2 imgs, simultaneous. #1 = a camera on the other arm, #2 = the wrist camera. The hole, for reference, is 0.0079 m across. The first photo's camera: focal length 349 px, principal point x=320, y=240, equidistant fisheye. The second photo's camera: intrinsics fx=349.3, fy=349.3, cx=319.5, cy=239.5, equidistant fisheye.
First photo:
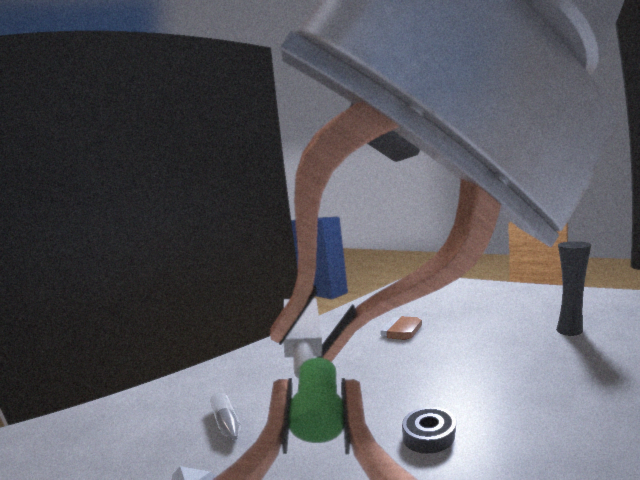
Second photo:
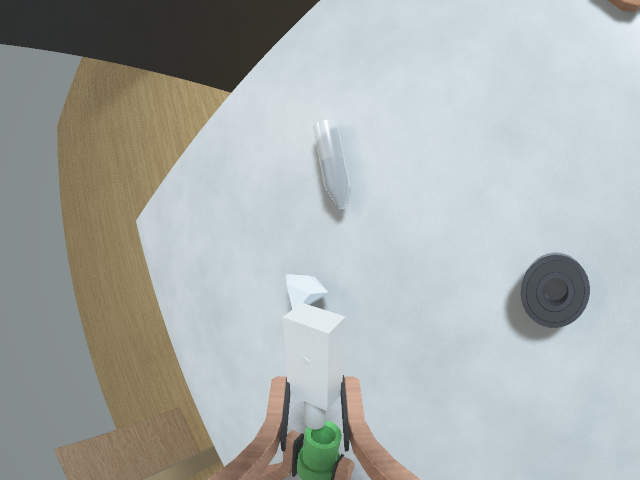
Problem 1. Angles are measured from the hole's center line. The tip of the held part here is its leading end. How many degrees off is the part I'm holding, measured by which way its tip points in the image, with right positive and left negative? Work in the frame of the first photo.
6°
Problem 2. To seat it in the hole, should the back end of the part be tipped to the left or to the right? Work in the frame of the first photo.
right
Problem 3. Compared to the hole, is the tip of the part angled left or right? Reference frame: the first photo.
Right.
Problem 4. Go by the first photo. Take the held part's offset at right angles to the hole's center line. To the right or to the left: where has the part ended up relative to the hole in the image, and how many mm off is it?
To the left, 4.3 mm
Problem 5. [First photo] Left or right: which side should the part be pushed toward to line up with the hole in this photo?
right
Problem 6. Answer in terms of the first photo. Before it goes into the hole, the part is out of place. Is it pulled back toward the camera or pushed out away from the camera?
Pushed out
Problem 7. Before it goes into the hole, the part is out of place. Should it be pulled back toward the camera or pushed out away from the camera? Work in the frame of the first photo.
Pulled back
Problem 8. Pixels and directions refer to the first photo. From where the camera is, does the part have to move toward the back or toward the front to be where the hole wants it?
front
